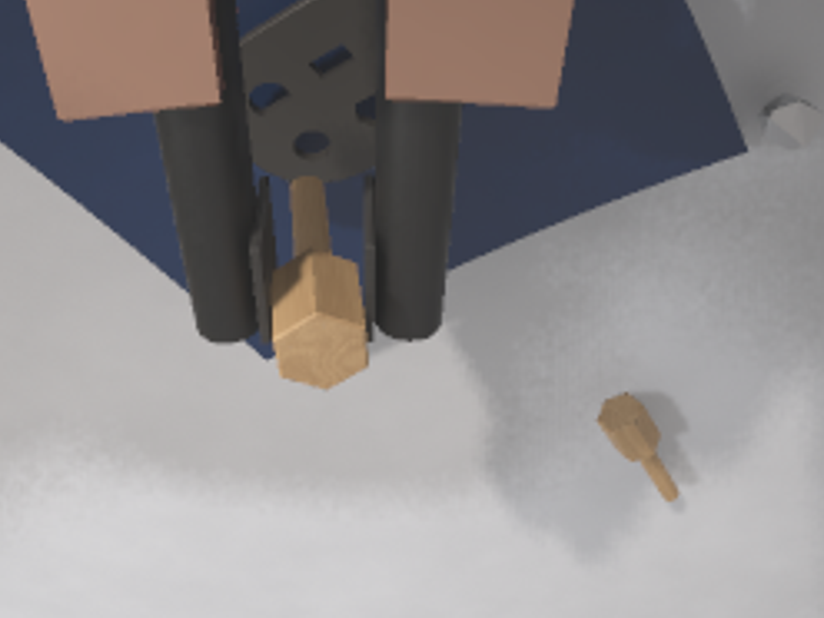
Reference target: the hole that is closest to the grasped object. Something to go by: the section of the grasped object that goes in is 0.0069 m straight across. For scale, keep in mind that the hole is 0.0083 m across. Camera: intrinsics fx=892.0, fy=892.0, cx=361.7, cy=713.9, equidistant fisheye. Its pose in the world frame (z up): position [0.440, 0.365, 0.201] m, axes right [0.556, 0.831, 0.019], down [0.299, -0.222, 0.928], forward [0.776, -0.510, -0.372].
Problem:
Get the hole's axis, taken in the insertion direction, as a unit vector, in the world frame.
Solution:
[0.00, 0.00, -1.00]

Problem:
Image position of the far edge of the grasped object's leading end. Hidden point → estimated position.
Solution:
(306, 203)

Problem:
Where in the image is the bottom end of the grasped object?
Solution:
(307, 189)

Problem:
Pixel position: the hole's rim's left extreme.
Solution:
(293, 145)

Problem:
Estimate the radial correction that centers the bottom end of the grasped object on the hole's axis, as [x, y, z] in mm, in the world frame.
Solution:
[-0.3, 1.1, 0.0]

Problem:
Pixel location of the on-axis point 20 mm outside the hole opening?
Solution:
(310, 195)

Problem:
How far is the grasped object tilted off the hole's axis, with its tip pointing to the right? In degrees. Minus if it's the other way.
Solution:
-3

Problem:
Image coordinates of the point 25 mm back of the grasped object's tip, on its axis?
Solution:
(312, 252)

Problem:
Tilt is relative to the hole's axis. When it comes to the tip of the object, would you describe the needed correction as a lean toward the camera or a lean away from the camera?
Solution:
Toward

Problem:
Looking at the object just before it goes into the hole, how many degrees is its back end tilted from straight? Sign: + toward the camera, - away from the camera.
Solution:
+5°

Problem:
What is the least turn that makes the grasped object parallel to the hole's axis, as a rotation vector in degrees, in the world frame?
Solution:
[6, 2, 0]

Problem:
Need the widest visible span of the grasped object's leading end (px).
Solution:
34

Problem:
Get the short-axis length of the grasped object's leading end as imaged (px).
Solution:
28

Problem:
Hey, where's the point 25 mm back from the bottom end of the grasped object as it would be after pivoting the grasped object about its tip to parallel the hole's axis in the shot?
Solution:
(304, 262)

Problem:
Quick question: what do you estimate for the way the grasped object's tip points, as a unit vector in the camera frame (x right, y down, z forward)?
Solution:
[-0.09, -0.89, 0.45]

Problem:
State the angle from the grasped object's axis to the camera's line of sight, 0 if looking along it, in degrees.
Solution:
29

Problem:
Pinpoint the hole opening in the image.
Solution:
(312, 145)

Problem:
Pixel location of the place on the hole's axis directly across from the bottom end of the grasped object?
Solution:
(310, 185)

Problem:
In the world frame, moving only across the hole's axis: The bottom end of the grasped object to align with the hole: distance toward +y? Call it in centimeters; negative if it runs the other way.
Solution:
0.11

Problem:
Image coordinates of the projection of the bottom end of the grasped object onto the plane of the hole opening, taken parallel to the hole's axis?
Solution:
(308, 149)

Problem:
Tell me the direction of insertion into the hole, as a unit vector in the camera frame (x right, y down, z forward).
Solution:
[-0.02, -0.93, 0.37]

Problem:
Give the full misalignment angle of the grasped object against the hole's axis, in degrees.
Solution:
6
